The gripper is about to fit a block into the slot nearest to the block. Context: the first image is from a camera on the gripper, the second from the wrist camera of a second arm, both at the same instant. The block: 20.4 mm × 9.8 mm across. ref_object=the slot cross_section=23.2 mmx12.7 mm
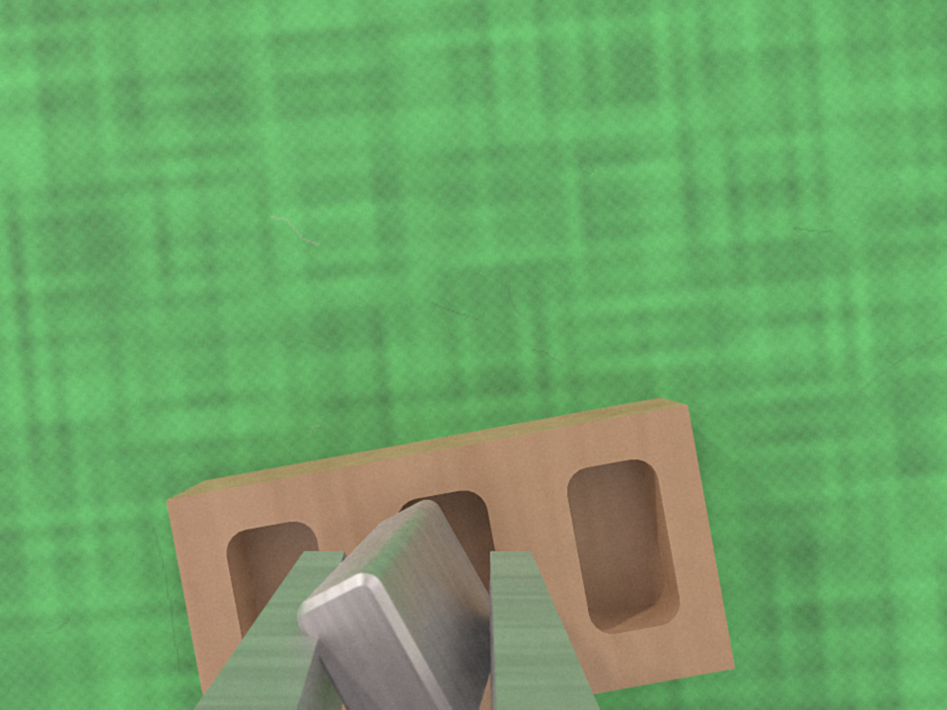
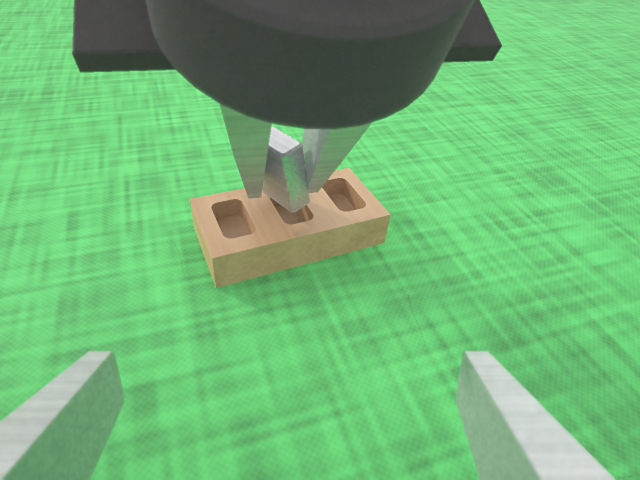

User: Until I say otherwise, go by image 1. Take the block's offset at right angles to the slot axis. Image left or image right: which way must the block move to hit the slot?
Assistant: Image right
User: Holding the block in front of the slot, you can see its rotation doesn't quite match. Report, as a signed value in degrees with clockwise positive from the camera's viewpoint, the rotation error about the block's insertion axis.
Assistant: -19 degrees
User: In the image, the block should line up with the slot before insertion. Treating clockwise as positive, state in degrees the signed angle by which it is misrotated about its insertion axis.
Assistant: -19°
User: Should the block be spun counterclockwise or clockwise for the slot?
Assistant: Clockwise
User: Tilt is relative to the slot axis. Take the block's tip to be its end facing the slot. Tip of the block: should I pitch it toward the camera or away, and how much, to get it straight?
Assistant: Away, 6°
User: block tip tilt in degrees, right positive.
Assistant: 9
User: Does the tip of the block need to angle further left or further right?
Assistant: Further left
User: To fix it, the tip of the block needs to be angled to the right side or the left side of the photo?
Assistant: It needs to be angled to the left side.
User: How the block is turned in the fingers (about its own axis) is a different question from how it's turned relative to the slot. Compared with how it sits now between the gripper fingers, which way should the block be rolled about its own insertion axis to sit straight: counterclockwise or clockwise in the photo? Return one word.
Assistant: clockwise
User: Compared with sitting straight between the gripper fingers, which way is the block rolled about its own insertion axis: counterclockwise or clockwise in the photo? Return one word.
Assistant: counterclockwise
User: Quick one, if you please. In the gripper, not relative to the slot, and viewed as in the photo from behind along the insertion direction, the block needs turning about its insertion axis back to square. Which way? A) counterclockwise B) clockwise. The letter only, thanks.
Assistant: B
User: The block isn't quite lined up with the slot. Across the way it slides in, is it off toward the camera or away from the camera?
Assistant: toward
